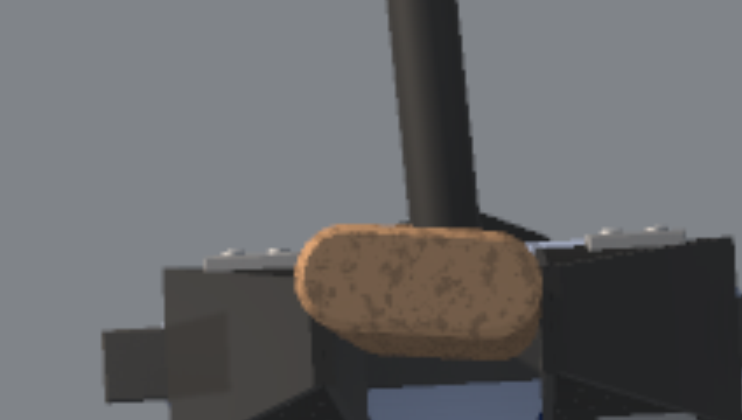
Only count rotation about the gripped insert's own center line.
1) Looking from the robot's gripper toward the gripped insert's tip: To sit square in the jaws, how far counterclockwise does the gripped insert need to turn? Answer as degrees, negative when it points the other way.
-6
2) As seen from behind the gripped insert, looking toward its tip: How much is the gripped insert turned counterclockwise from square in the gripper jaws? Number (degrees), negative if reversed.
6
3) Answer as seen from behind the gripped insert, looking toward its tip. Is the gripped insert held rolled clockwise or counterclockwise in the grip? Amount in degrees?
counterclockwise, 6°
